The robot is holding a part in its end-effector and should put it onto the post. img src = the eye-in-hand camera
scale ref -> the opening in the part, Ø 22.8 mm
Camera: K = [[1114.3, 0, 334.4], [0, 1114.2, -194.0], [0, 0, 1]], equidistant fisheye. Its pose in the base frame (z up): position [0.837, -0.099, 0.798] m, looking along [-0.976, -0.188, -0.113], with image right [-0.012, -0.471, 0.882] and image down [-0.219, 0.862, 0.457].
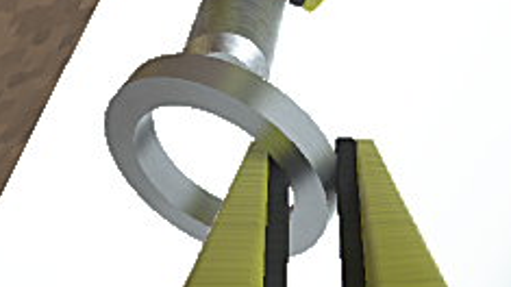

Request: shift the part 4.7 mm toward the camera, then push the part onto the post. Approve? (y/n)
No. Swing the part's back end 16° right and 18° toward the camera, pivoting on its leading end. Then make that move, and guide it straight on.
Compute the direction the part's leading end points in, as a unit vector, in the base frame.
[-0.69, -0.72, 0.04]
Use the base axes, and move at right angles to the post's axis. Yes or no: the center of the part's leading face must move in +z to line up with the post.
No
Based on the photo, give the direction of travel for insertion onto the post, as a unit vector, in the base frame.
[-0.88, -0.43, -0.19]
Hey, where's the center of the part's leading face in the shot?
[229, 147]
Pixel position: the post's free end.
[221, 80]
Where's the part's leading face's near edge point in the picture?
[241, 64]
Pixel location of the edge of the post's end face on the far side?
[214, 106]
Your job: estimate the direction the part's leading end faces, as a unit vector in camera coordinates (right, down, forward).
[0.38, -0.45, 0.80]
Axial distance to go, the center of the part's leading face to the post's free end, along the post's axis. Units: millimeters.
8.2 mm
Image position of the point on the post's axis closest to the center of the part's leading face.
[212, 112]
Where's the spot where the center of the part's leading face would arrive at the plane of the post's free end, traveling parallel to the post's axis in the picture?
[237, 115]
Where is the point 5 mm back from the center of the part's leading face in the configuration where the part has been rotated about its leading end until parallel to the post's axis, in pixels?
[224, 169]
